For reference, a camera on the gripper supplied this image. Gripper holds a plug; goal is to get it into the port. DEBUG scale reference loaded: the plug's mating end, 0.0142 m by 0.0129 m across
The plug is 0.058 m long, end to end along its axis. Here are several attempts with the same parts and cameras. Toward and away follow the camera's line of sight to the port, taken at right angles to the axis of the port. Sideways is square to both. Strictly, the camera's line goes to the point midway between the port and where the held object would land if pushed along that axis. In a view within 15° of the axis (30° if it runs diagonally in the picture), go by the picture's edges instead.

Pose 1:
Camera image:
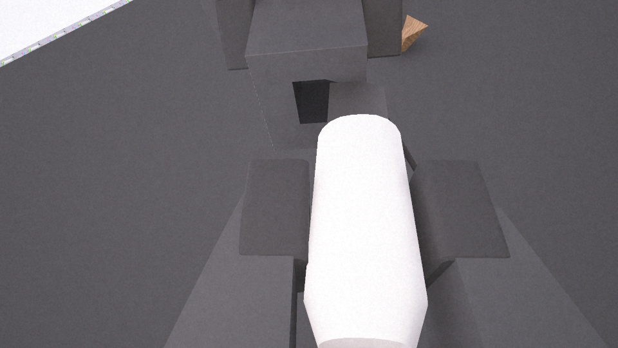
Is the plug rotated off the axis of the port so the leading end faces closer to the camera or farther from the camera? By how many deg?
farther, 7.4°
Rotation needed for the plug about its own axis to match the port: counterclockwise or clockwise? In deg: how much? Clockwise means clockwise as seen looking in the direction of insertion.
clockwise, 1.0°
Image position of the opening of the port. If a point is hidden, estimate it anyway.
(321, 102)
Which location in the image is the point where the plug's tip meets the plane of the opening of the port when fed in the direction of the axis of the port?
(356, 101)
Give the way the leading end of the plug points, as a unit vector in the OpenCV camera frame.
[0.08, -0.74, 0.67]

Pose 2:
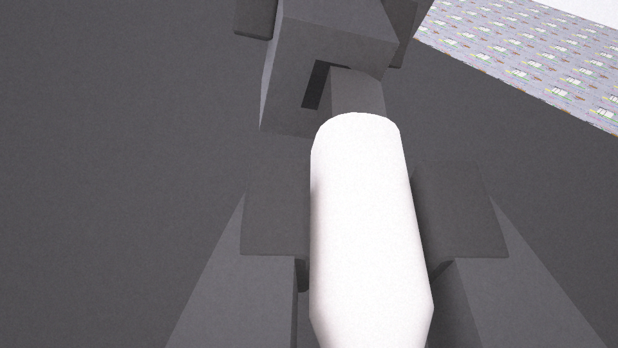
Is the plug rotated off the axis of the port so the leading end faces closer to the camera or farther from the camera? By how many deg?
closer, 3.2°
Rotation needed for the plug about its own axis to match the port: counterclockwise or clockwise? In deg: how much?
clockwise, 4.3°
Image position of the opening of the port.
(332, 89)
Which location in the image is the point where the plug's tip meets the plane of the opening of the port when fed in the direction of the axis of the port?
(346, 84)
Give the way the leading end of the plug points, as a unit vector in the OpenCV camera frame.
[0.01, -0.82, 0.58]

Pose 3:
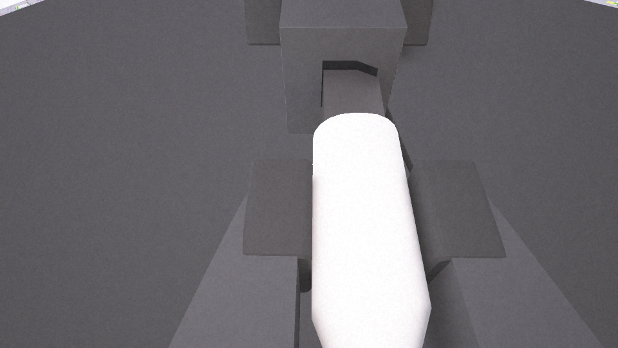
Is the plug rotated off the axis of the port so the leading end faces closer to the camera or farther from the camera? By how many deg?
0.0°
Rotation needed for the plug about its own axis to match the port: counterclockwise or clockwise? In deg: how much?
0.0°
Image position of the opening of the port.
(348, 85)
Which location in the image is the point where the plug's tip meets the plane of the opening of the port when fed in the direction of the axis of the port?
(348, 85)
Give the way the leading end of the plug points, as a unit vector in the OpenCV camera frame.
[0.01, -0.82, 0.58]

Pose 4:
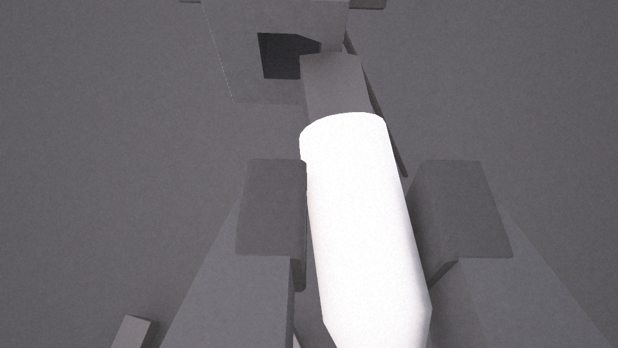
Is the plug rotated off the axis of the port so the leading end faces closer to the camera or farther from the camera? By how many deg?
0.0°
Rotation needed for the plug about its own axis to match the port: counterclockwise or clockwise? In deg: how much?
clockwise, 1.9°
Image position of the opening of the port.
(290, 58)
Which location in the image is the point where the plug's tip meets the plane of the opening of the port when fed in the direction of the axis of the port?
(328, 66)
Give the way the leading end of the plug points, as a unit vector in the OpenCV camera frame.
[-0.13, -0.92, 0.37]

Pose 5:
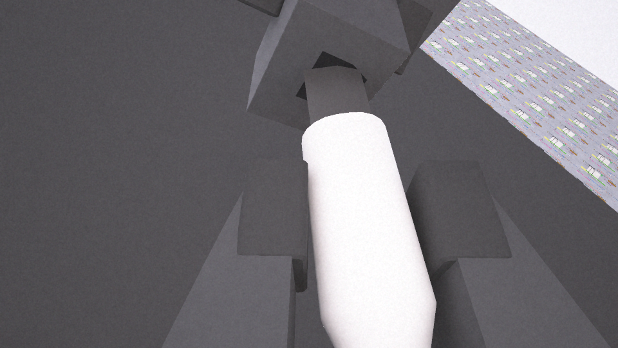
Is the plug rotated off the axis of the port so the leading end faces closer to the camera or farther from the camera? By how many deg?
closer, 3.5°
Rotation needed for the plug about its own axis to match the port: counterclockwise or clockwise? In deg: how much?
clockwise, 31.4°
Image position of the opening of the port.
(332, 85)
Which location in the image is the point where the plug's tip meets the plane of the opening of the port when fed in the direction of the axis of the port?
(332, 85)
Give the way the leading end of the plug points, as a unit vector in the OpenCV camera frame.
[-0.10, -0.84, 0.53]

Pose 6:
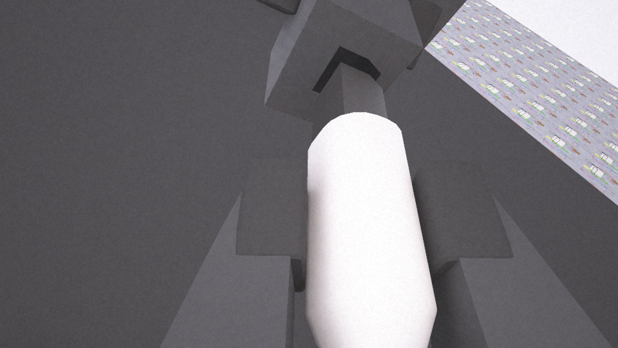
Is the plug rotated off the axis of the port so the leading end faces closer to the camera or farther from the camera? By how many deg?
closer, 0.2°
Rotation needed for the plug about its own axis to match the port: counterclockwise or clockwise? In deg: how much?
0.0°
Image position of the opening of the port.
(347, 79)
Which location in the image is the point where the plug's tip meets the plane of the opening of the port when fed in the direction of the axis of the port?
(347, 79)
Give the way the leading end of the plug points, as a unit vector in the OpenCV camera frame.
[0.01, -0.82, 0.58]

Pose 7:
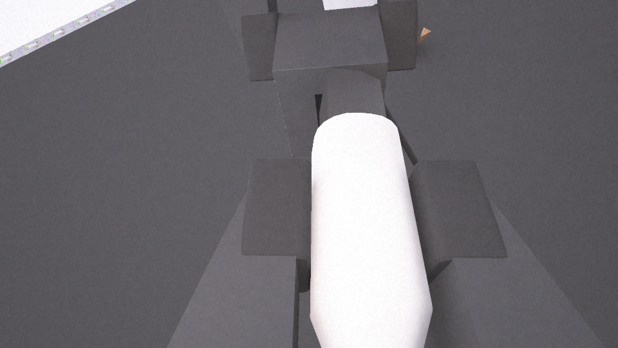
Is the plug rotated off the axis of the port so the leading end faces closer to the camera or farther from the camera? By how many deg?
0.0°
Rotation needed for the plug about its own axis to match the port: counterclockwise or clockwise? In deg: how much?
counterclockwise, 11.2°
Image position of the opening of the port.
(341, 113)
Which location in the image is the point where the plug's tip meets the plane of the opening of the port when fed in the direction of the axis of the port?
(348, 86)
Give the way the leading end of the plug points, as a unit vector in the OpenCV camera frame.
[0.01, -0.82, 0.58]

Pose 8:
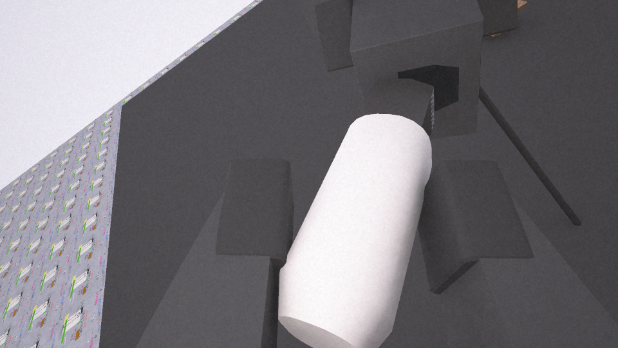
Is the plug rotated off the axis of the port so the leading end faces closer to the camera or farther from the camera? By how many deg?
farther, 7.5°
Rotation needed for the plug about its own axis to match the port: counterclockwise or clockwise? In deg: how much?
counterclockwise, 1.7°
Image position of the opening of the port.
(429, 90)
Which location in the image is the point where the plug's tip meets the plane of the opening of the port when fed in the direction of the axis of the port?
(405, 93)
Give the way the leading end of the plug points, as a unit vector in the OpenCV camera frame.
[0.39, -0.73, 0.56]
